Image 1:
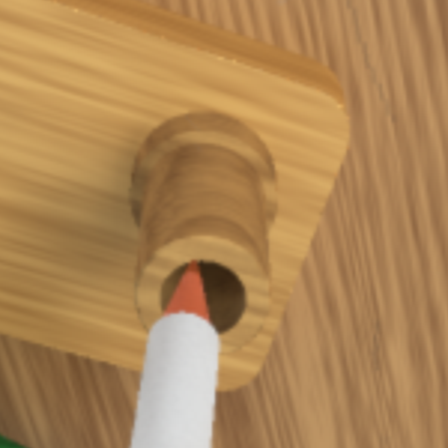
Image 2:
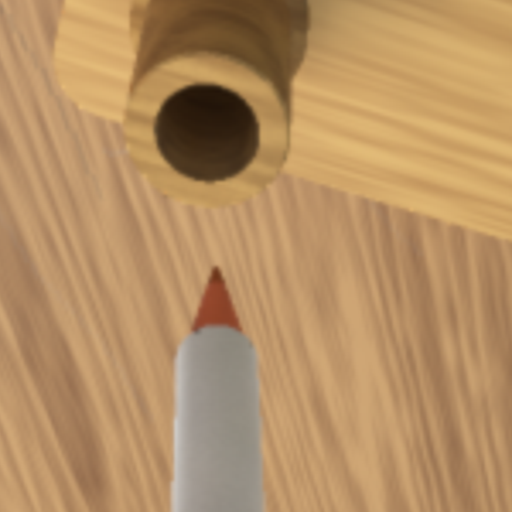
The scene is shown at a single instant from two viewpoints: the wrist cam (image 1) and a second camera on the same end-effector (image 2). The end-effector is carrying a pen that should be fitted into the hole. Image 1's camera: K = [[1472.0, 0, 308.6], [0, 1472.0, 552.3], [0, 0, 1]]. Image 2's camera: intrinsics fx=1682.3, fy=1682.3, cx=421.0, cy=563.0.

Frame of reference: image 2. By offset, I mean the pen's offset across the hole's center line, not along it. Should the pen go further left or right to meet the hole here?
left

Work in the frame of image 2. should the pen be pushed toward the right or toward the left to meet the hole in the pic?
toward the left

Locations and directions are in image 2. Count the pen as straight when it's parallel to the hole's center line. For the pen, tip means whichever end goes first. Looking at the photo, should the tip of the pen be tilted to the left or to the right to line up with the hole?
To the right.

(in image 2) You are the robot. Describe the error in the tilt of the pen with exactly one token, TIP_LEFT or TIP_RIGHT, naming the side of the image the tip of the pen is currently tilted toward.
TIP_LEFT

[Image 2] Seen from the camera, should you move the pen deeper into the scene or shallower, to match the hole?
Shallower
